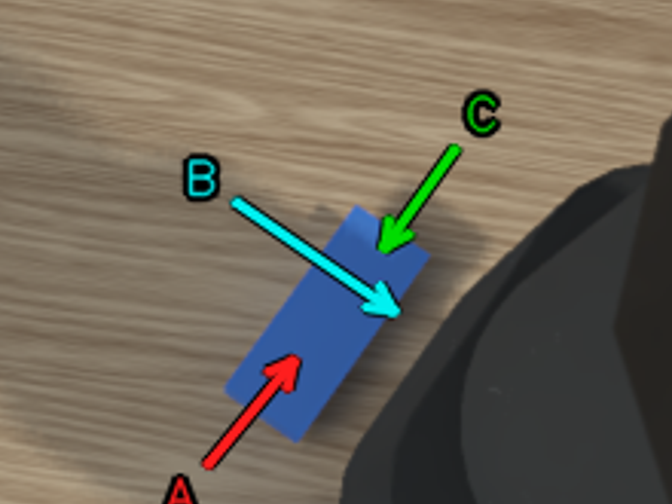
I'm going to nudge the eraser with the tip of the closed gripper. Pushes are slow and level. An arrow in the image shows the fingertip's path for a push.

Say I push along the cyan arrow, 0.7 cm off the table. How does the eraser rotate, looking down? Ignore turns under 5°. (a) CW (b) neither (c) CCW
a
